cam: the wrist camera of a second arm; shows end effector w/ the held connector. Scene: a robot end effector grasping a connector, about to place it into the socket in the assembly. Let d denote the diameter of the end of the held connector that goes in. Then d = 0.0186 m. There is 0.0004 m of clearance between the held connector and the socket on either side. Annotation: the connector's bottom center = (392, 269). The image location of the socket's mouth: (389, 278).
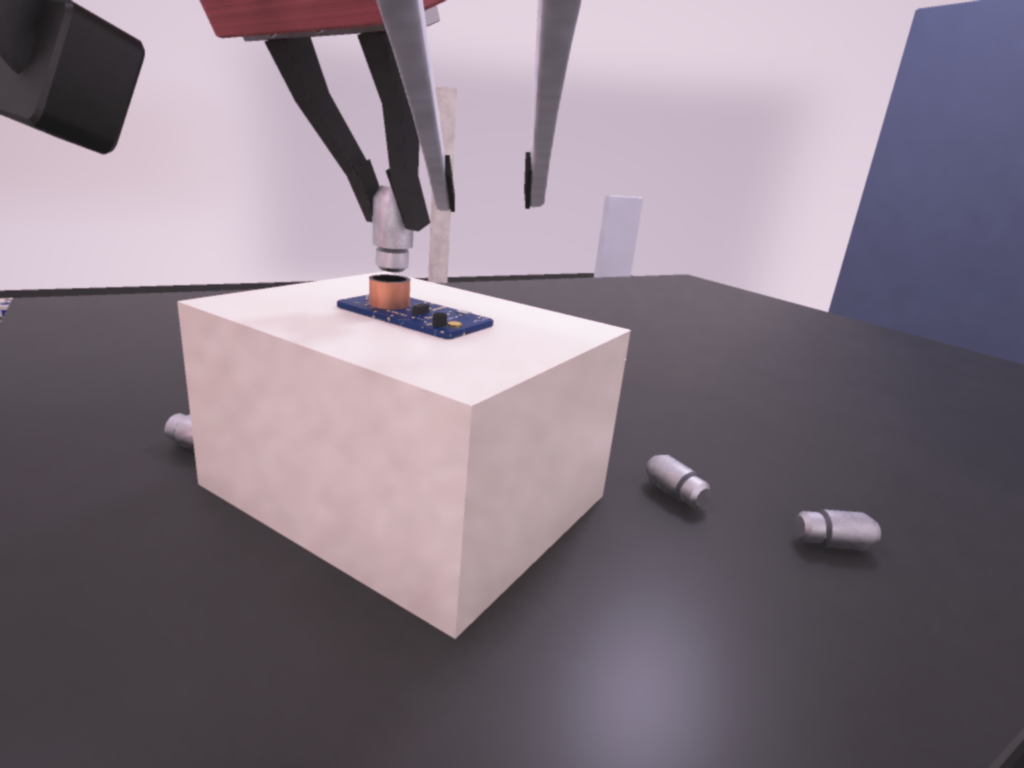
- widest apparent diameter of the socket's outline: 34 px
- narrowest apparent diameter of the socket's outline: 7 px
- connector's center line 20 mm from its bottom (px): (393, 234)
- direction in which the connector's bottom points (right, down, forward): [-0.10, 0.92, 0.37]
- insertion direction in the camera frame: [-0.09, 0.93, 0.36]
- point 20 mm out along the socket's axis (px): (390, 243)
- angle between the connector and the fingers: 26 degrees
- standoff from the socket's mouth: 4 mm
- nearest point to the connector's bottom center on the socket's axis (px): (389, 271)
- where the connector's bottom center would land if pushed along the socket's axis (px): (391, 277)
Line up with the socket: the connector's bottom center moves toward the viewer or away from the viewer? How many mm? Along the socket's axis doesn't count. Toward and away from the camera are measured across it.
Unclear from this view: probably between 14 mm toward and 2 mm toward. A closer look or another angle would help.
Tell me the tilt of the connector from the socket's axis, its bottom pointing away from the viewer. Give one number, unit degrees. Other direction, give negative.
1
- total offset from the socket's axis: 4 mm
